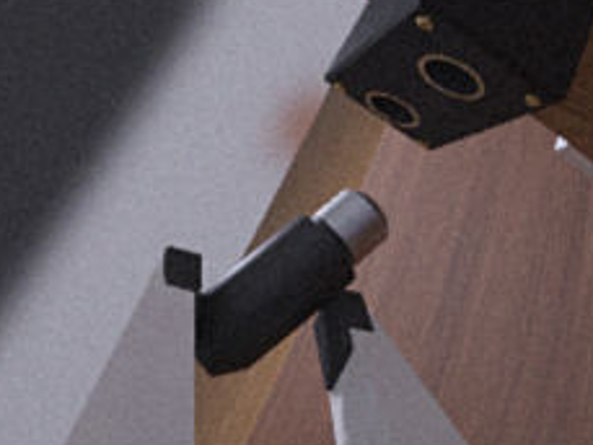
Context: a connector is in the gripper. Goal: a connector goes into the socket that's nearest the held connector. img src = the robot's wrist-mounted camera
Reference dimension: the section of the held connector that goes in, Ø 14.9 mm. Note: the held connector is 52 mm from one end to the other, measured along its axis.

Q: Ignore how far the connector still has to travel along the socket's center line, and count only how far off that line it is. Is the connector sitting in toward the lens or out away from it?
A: in
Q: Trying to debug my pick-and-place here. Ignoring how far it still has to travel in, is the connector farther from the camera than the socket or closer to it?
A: Closer
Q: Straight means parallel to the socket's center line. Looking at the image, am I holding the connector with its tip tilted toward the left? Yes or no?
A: No
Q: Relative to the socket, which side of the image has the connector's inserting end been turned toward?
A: Right
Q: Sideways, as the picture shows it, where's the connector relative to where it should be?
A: Too far left
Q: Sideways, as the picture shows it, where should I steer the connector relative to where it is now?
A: Further right
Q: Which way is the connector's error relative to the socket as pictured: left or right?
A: Left
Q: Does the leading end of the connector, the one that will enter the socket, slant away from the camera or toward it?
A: away
